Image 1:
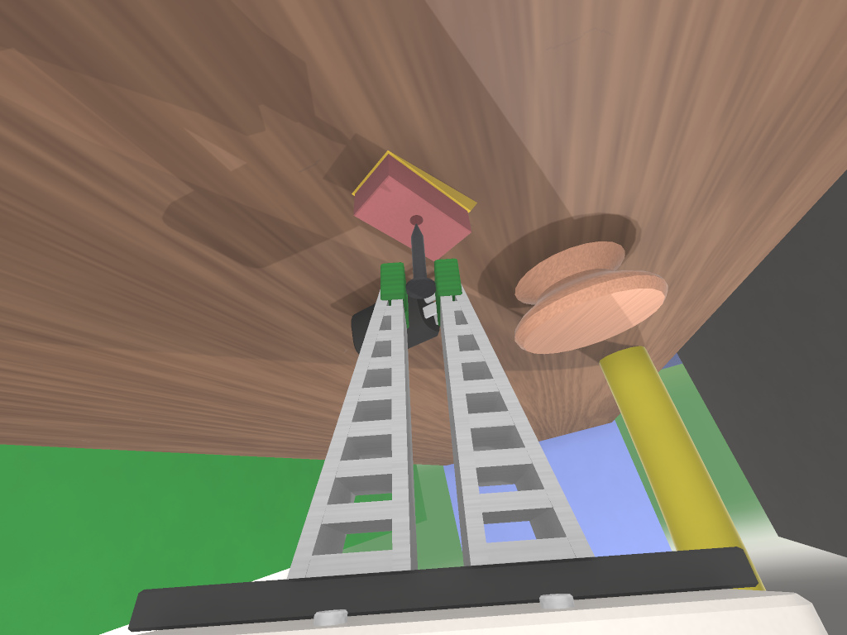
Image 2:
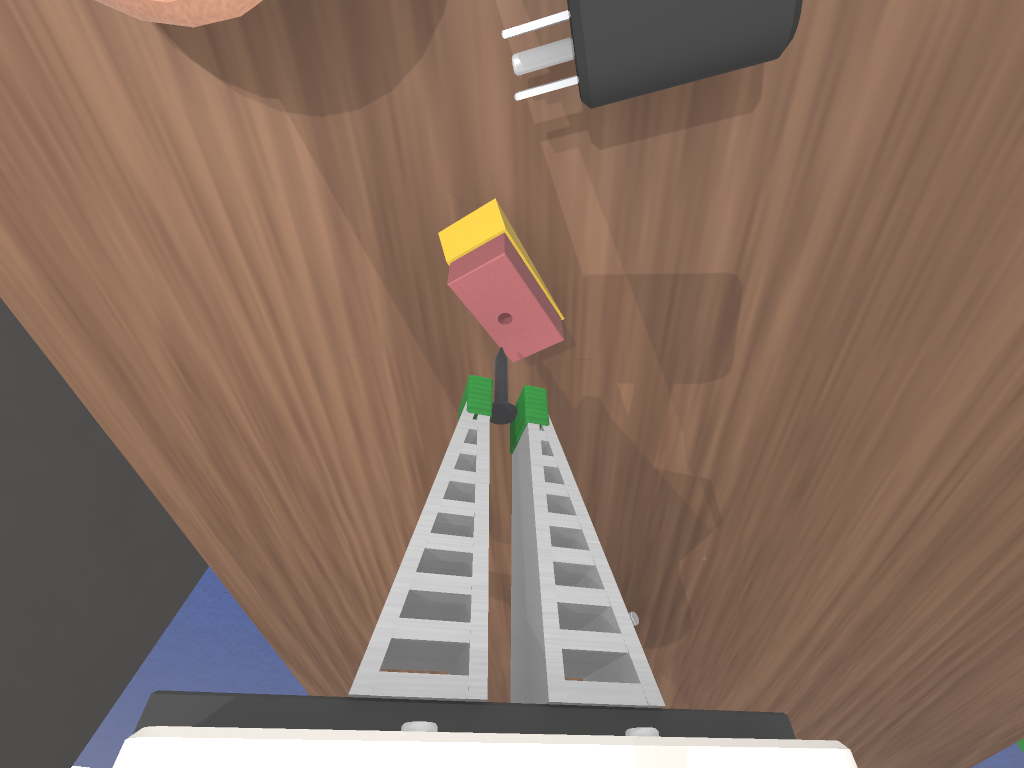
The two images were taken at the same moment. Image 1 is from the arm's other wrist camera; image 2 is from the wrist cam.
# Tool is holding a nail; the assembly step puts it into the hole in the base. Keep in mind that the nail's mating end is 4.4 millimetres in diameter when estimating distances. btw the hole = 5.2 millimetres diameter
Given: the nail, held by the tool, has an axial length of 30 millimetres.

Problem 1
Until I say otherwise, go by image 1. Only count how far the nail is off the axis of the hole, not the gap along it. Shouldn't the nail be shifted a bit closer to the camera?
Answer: No

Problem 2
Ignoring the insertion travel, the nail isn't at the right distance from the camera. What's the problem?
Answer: It's too close to the camera.

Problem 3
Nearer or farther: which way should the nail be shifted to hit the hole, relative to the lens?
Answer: Farther
